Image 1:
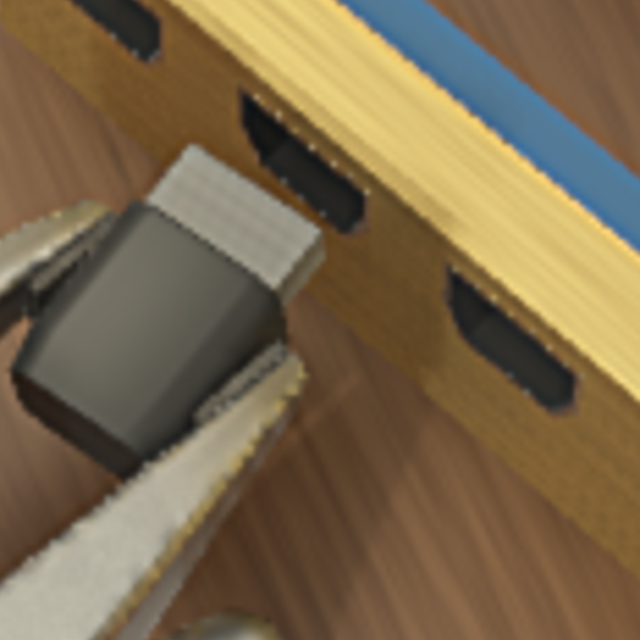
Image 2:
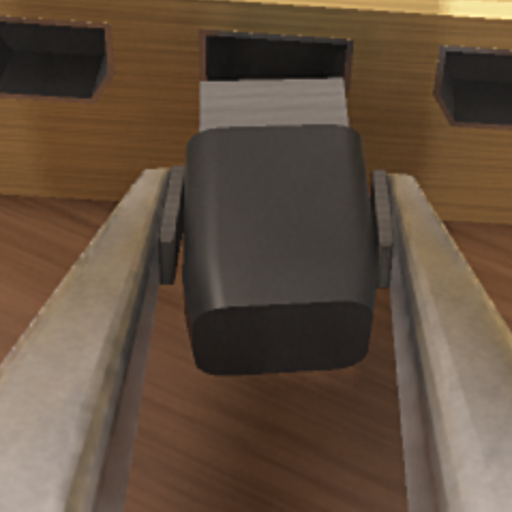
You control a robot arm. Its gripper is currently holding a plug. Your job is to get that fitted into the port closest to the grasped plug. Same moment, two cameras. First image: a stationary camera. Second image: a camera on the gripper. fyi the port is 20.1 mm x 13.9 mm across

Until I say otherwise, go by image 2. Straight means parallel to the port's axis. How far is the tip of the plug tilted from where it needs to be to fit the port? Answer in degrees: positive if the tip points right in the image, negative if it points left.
-7°
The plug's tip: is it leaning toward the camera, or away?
toward
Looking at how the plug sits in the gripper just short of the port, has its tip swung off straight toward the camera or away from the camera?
Its tip has swung 5° toward the camera.
